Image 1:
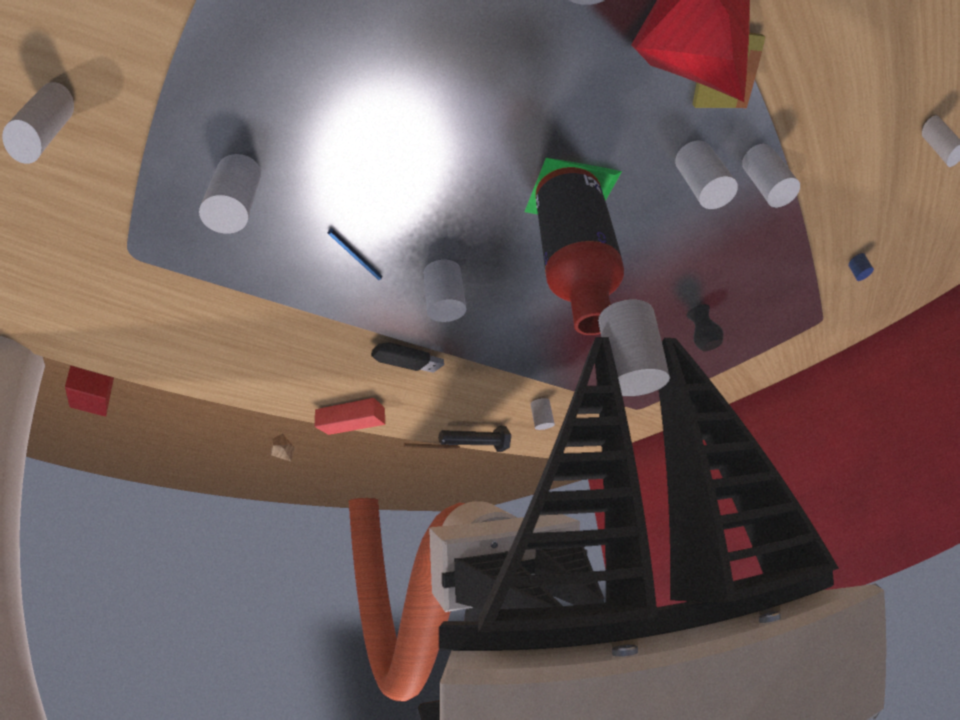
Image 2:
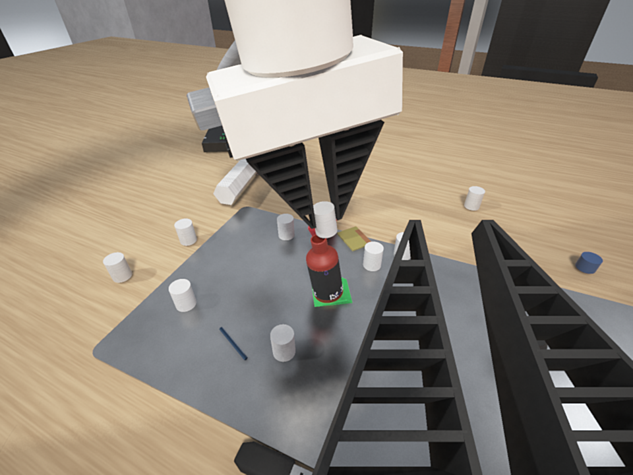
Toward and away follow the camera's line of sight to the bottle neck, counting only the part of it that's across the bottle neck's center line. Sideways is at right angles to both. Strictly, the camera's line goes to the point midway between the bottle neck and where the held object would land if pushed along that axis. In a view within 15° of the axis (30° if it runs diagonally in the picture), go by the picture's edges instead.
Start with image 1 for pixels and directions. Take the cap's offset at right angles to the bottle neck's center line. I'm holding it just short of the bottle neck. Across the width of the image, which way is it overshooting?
To the right.

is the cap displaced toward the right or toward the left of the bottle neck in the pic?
toward the right

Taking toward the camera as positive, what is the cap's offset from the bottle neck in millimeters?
2 mm

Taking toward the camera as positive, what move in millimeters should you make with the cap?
-2 mm
